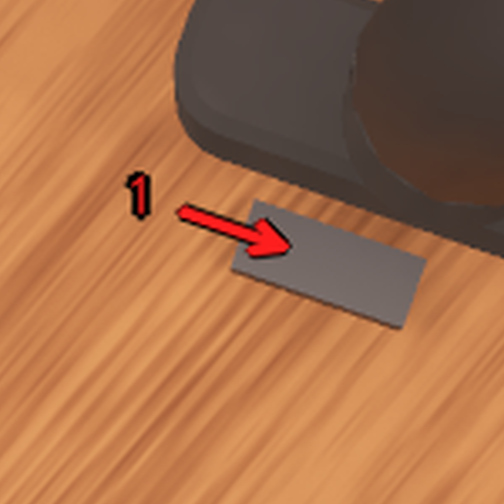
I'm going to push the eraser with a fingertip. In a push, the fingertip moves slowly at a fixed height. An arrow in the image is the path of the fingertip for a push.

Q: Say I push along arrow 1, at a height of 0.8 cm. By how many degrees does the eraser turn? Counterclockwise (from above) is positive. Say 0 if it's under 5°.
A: 0
